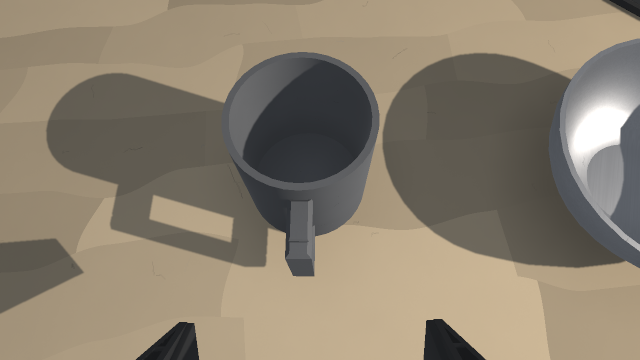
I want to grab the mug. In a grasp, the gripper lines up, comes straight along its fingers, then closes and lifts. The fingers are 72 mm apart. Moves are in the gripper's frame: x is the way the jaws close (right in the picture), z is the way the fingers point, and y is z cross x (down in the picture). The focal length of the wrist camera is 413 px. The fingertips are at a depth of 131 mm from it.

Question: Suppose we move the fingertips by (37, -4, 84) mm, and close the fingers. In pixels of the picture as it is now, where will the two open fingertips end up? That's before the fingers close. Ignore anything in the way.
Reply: (316, 224) and (458, 221)

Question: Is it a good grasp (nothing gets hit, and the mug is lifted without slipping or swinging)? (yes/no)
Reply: no

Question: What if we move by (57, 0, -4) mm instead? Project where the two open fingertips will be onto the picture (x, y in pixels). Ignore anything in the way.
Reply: (380, 352) and (615, 350)

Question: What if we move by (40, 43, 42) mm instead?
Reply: (324, 358) and (486, 356)

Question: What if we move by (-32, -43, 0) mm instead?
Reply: (69, 223) and (320, 219)
